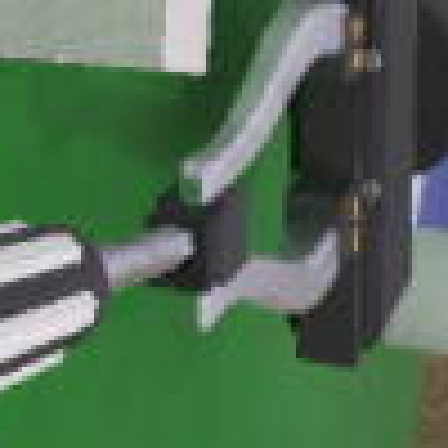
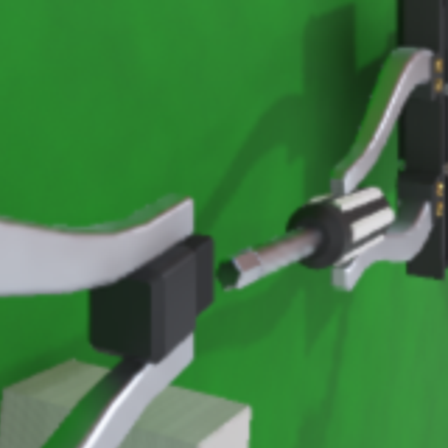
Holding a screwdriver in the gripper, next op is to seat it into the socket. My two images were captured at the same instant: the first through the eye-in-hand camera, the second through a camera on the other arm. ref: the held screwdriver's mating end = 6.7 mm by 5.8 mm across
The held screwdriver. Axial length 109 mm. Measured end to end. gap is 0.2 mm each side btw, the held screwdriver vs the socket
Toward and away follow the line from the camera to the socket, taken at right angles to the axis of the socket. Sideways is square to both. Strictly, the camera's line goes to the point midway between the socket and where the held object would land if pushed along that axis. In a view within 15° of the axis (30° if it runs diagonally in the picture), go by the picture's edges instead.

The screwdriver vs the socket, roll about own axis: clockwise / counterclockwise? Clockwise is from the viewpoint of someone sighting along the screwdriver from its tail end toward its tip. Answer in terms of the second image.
Counterclockwise
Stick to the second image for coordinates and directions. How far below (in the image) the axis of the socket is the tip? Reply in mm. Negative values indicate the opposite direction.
6.3
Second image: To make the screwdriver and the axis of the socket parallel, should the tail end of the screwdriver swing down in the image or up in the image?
Up
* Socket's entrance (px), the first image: (175, 254)
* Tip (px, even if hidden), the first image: (175, 245)
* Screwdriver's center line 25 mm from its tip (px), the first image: (126, 261)
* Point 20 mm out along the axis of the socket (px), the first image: (137, 287)
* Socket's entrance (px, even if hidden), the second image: (186, 265)
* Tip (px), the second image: (228, 274)
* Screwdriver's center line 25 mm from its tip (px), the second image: (273, 254)
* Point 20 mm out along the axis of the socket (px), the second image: (229, 233)
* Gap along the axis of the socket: 11.3 mm
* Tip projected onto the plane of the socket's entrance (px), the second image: (203, 295)
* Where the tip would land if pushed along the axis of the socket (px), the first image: (195, 228)
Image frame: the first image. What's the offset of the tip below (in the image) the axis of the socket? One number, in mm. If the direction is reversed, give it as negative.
-5.1
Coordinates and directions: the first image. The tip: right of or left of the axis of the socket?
Right
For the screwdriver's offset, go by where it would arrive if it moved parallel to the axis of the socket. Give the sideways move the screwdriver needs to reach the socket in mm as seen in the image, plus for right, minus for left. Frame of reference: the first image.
-3.8 mm
